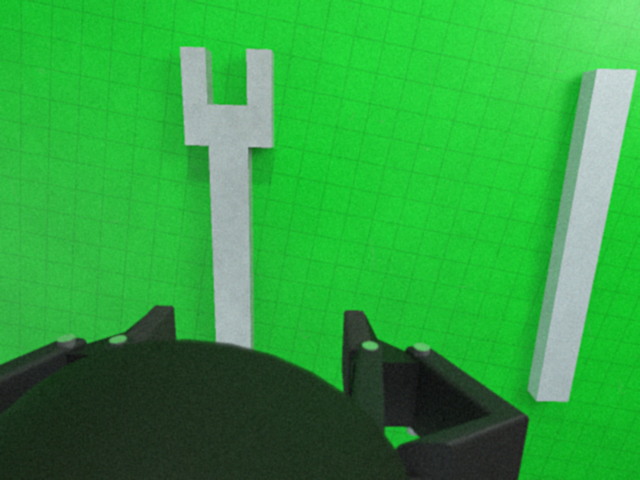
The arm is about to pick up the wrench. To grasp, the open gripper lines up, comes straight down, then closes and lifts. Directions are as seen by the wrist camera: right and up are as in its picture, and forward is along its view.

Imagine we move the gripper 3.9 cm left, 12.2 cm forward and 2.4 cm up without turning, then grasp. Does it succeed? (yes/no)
no
